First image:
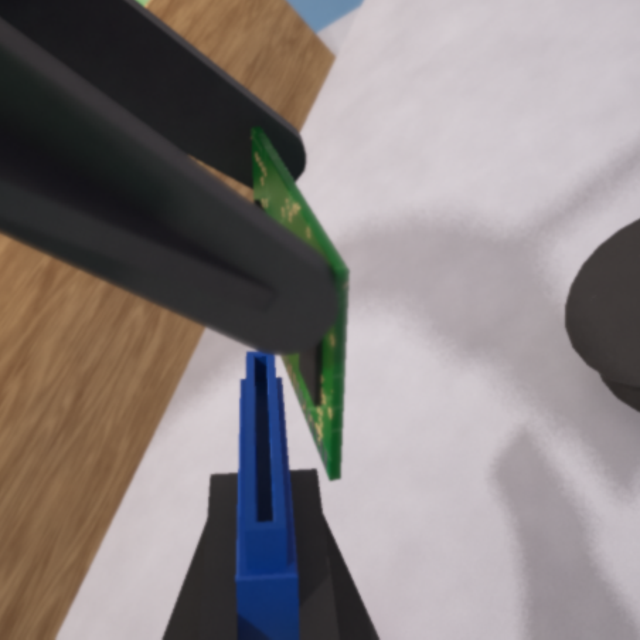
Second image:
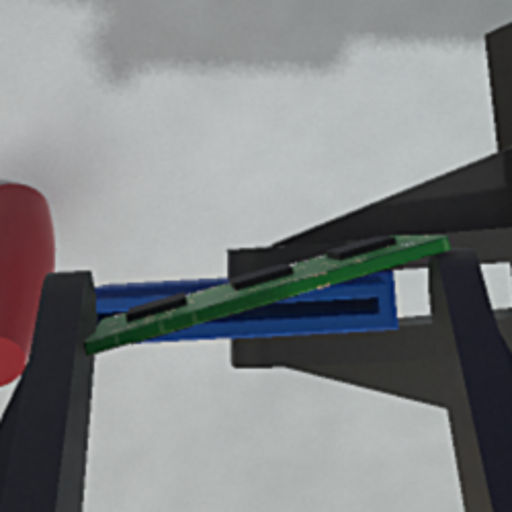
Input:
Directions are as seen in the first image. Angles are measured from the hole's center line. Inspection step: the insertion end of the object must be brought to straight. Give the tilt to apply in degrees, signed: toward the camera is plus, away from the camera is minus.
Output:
9°

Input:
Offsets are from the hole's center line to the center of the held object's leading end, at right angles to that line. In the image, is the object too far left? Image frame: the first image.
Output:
No

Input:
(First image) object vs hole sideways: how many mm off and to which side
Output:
5 mm, right

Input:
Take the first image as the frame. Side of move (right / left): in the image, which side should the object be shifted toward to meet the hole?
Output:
Left

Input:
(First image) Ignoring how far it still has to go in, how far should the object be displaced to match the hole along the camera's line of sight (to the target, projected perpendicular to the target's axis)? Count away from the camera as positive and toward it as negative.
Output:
+4 mm

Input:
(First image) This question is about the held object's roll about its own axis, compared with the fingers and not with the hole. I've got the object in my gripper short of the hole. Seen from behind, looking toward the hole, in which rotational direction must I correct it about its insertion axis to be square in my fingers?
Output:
Clockwise

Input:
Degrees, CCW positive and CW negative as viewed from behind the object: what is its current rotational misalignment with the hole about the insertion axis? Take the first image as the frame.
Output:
12°

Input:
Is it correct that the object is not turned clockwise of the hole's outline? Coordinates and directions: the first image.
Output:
Yes
